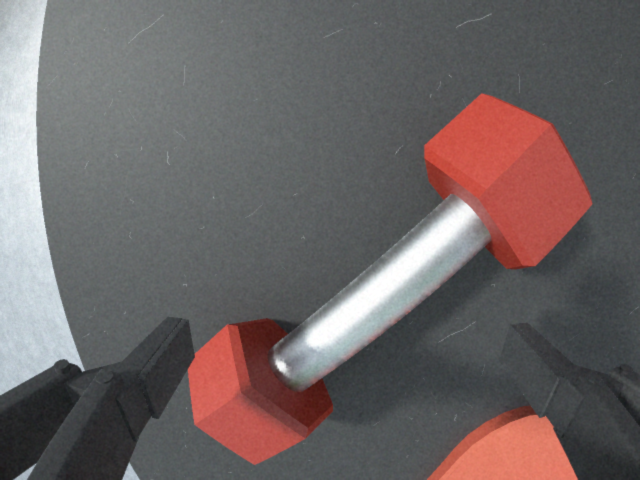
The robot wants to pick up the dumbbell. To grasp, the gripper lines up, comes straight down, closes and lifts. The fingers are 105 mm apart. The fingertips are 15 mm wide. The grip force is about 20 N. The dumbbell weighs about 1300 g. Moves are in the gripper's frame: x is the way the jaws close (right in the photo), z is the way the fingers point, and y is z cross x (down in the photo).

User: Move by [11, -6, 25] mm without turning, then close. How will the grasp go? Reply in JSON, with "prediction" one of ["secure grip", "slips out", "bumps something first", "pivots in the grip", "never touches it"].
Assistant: {"prediction": "slips out"}

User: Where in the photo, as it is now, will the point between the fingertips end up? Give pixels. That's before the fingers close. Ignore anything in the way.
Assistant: [379, 298]
